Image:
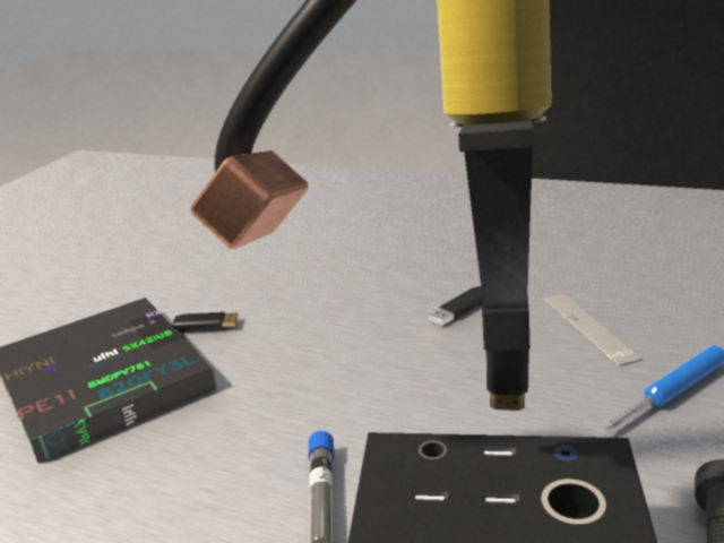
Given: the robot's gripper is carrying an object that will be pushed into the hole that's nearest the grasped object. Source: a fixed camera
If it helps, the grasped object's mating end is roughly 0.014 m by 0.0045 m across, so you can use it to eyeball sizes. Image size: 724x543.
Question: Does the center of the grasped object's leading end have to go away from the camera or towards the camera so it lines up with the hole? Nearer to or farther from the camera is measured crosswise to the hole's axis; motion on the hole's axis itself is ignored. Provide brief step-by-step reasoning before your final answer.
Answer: Lower end at (507, 407), hole at (498, 451)
Gap along the axis ≈ 25.1 mm
Pushed straight in, it lands at (506, 455)
Its miss has a component of 3.4 px towards the camera
Scale that way ≈ 1.57 px/mm
Offset = 3.4 / 1.57 = 2.2 mm
Final answer: away
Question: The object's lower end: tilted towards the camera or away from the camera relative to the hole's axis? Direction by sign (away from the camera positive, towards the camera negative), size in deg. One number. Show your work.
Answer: If it were straight, the object would be seen about 53° from end-on
It's seen about 53° from end-on
Its rear end leans 53 - 53 = 0°
Final answer: 0
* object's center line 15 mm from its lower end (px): (507, 376)
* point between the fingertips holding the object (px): (507, 336)
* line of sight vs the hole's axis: 50°
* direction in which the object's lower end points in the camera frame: [0.08, 0.89, 0.45]
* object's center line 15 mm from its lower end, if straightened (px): (507, 376)
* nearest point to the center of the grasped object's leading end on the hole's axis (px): (498, 403)
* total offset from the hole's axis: 4.2 mm
